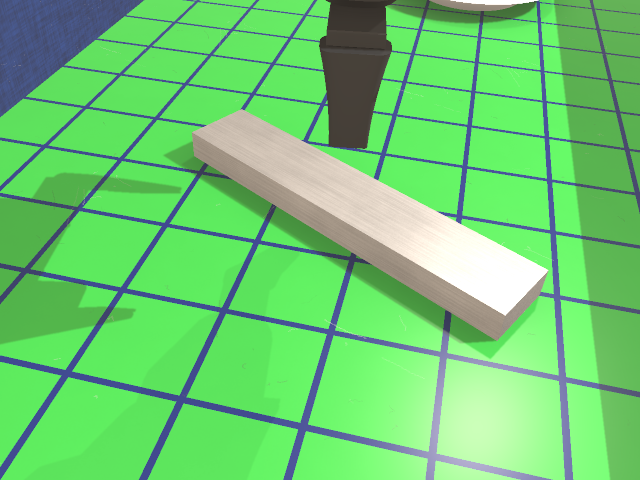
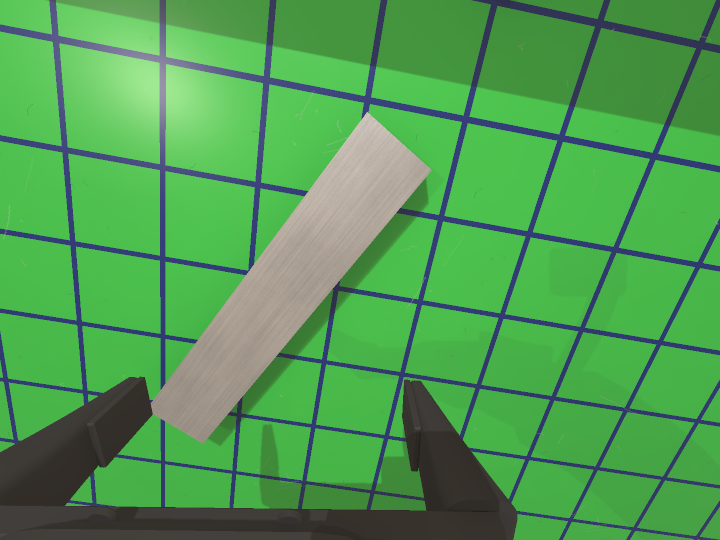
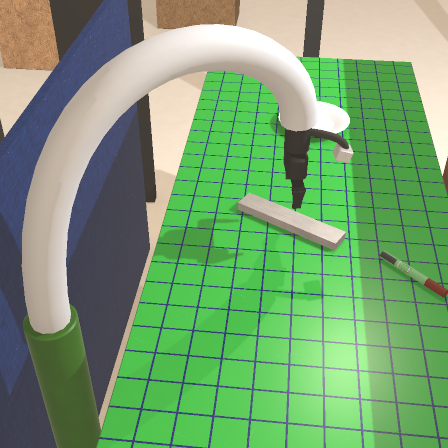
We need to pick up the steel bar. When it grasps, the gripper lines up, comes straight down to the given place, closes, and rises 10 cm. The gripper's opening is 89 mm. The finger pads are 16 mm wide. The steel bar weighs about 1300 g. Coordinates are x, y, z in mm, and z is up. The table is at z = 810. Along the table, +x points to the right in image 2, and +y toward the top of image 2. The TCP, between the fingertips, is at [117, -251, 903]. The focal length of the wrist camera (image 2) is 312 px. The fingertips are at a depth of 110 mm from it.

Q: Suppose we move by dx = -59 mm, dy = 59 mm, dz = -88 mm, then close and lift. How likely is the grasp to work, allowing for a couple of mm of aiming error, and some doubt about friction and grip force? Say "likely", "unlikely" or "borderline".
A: unlikely

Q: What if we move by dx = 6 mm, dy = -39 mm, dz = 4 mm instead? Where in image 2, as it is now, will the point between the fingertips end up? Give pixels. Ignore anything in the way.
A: [298, 492]

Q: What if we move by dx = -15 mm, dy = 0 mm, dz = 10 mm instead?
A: [221, 416]

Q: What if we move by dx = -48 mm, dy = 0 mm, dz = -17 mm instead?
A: [167, 368]

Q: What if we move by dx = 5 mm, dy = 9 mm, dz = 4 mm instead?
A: [286, 382]
